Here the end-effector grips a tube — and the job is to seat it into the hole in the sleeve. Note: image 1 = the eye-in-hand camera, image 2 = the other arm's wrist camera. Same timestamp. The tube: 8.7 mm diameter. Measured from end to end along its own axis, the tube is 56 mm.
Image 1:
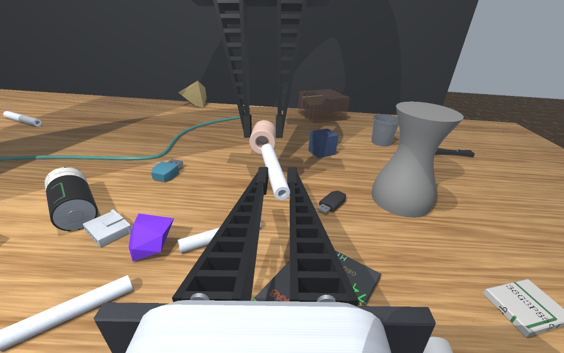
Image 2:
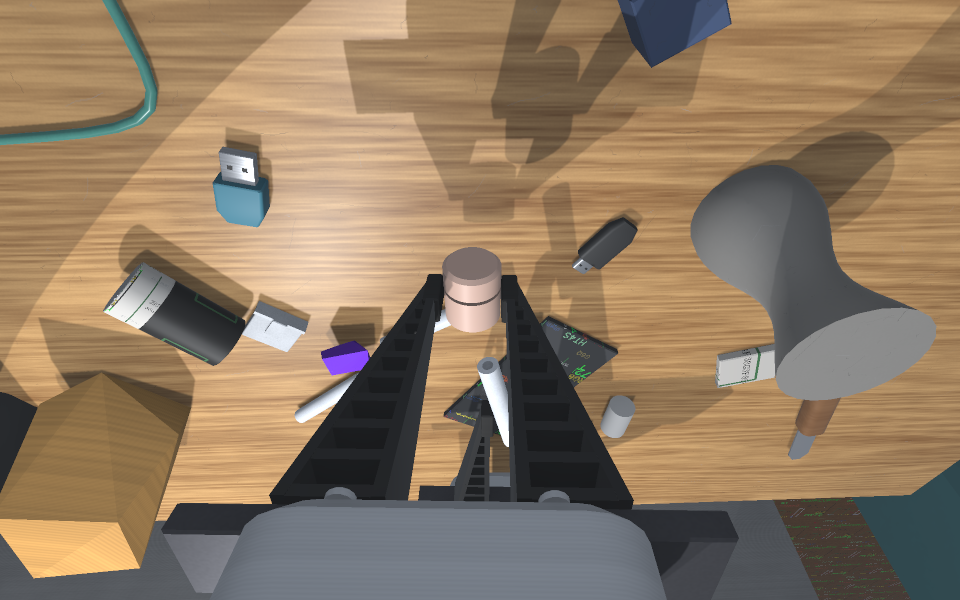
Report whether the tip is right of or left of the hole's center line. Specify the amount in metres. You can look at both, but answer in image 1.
0.004 m right

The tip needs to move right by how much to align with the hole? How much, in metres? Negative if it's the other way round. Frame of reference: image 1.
-0.004

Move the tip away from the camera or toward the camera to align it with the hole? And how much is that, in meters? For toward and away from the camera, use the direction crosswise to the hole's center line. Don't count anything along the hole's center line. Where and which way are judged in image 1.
0.006 m away

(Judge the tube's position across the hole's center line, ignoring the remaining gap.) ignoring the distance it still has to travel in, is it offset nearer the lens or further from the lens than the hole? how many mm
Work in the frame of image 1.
nearer the lens, 6 mm

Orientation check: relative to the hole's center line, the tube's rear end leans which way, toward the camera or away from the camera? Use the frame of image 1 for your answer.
Toward

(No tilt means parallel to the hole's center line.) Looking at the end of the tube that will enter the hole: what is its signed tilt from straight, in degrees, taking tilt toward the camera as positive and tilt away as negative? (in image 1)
-3°

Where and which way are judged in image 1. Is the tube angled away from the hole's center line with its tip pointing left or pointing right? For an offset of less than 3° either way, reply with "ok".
Left

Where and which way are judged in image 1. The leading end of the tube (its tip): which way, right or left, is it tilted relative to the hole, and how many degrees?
Left, 12°
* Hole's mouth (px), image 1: (262, 142)
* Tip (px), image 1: (267, 149)
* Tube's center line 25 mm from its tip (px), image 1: (272, 166)
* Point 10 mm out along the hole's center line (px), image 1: (261, 148)
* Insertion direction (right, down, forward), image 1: [0.01, -0.51, 0.86]
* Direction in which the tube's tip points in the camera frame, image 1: [-0.20, -0.49, 0.85]
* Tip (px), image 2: (487, 365)
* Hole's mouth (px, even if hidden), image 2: (473, 313)
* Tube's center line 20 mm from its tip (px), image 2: (497, 394)
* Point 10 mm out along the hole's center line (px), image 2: (473, 331)
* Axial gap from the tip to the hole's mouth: 0.024 m
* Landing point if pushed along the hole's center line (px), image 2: (488, 323)
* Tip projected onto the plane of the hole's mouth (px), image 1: (269, 136)
